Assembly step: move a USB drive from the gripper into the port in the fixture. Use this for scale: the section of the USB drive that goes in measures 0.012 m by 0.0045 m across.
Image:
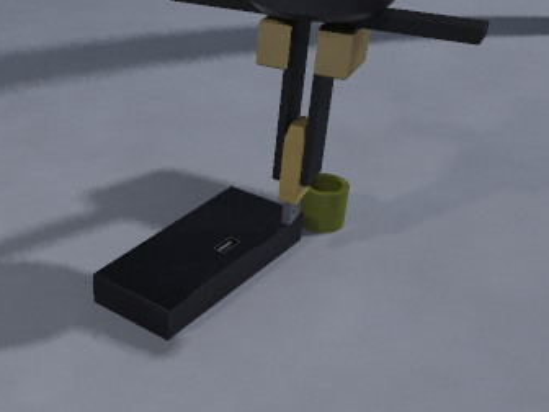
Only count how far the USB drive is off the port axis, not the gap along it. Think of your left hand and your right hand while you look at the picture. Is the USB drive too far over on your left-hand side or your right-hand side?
It's too far over on the right-hand side.
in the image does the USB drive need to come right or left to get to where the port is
left
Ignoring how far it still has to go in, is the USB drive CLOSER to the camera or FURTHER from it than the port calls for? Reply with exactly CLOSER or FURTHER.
FURTHER
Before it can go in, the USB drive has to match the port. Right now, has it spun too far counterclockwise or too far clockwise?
counterclockwise
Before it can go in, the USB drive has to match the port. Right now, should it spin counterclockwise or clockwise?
clockwise
